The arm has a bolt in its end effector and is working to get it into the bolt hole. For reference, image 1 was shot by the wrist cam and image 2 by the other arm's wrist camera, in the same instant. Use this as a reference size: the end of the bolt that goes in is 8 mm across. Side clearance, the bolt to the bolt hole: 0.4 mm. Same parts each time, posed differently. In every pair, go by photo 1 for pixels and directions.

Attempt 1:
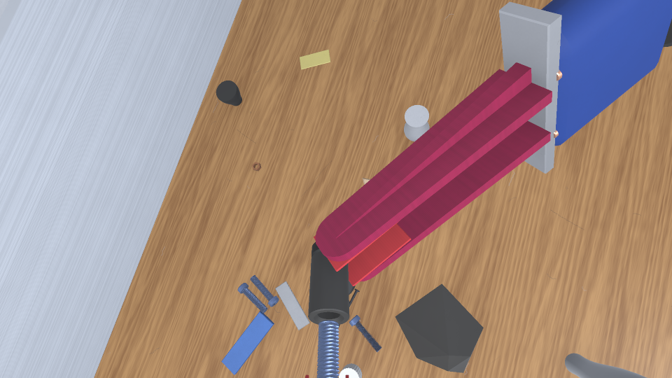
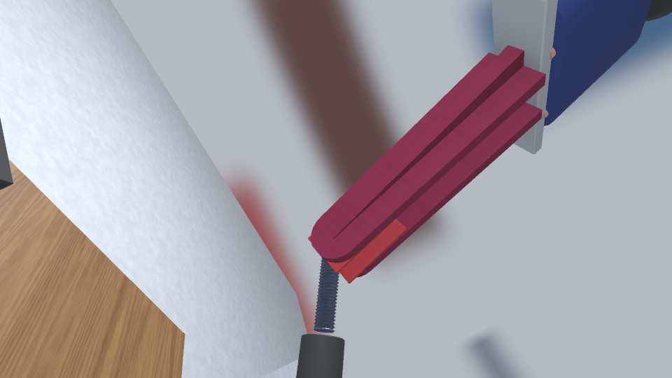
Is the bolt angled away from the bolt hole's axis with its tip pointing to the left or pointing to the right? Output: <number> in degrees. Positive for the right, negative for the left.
0

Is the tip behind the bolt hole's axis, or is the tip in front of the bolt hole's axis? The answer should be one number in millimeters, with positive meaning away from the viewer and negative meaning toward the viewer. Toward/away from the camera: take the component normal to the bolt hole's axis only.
0.0
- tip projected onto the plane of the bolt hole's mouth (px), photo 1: [328, 318]
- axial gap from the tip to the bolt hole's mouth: 2.2 mm

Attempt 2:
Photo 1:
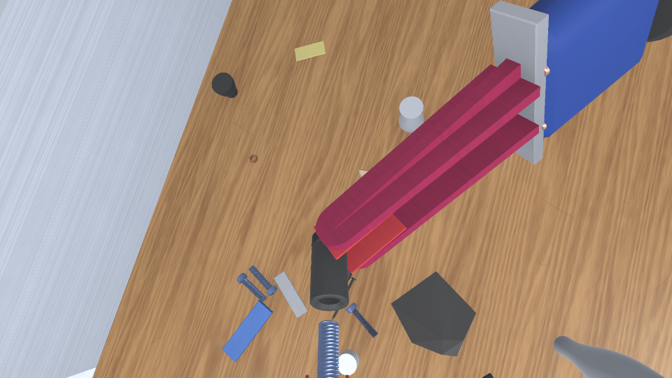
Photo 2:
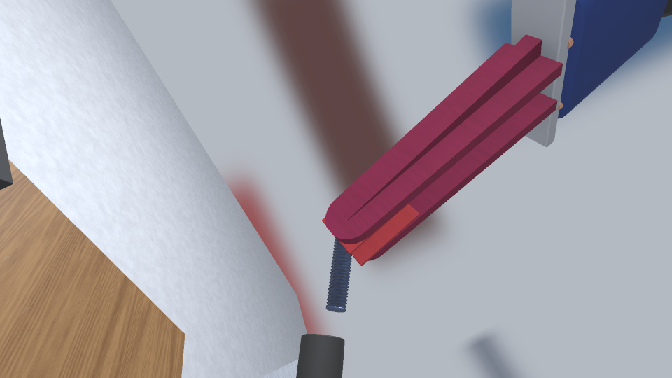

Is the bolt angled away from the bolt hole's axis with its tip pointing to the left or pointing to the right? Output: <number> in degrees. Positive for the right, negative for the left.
1

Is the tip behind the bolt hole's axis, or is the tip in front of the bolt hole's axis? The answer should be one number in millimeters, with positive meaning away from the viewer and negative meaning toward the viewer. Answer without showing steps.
-4.1
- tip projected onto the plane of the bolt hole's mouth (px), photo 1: [328, 299]
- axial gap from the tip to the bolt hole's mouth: 9.8 mm

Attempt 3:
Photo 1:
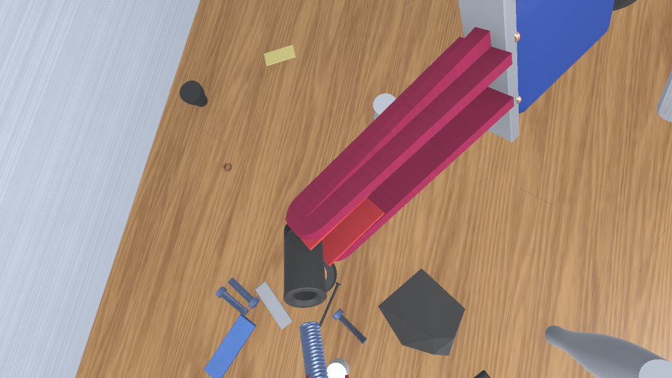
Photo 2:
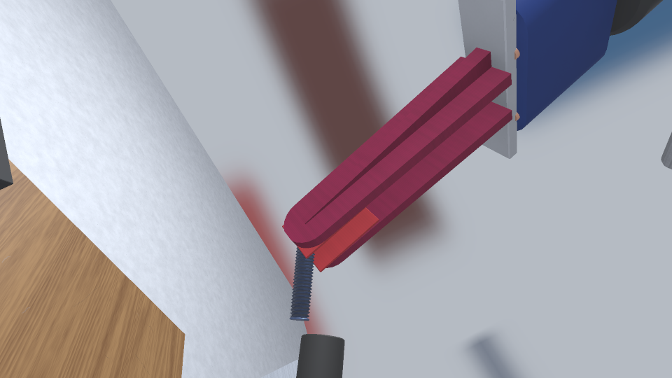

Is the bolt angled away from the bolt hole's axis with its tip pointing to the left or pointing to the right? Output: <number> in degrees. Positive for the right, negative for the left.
-6

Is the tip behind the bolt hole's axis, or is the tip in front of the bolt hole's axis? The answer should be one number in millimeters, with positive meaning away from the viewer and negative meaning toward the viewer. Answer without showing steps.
10.6
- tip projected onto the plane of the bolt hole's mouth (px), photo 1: [308, 311]
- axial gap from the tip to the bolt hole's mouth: 5.9 mm

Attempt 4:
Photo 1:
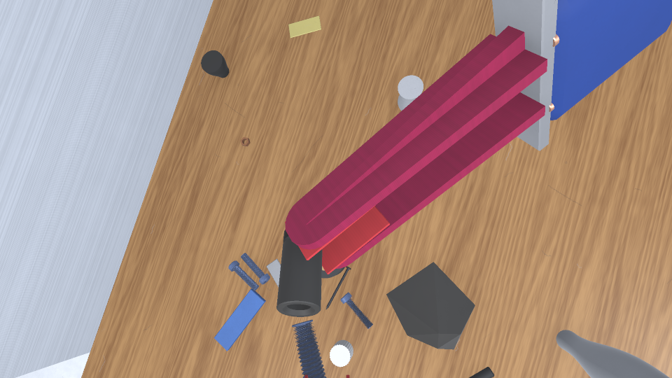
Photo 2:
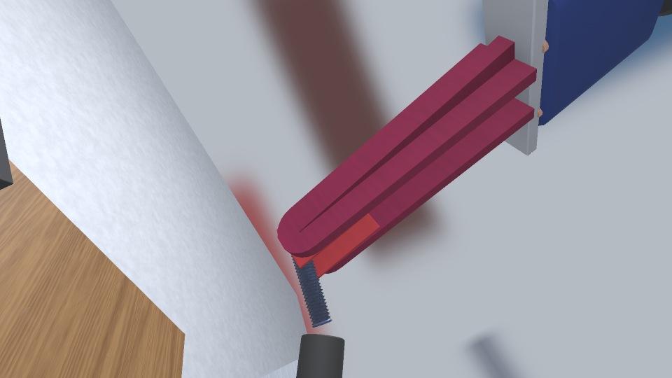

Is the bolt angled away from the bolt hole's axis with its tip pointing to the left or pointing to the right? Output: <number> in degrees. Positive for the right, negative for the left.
-17
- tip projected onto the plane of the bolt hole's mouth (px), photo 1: [302, 310]
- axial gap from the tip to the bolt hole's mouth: 4.4 mm
